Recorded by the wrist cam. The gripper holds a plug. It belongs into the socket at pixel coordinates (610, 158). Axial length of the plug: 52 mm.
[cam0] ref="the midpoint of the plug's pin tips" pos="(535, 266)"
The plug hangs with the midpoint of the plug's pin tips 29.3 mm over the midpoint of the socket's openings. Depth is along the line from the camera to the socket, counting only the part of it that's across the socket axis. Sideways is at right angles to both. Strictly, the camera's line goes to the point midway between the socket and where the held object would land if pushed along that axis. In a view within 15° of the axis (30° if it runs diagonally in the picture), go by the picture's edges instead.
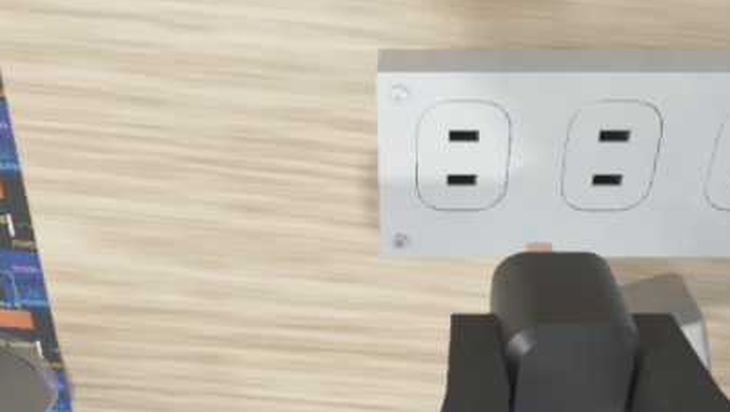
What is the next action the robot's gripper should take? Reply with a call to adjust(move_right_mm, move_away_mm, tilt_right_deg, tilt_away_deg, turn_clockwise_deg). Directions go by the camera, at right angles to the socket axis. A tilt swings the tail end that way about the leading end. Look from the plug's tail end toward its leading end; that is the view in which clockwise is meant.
adjust(28.0, -5.0, 0, 0, 0)
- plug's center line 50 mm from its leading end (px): (569, 392)
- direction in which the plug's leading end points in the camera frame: [0.00, -0.58, 0.81]
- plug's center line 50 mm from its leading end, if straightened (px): (569, 392)
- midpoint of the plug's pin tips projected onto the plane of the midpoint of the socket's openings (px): (521, 214)
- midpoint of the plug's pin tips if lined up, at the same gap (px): (637, 205)
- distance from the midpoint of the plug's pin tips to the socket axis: 28.4 mm
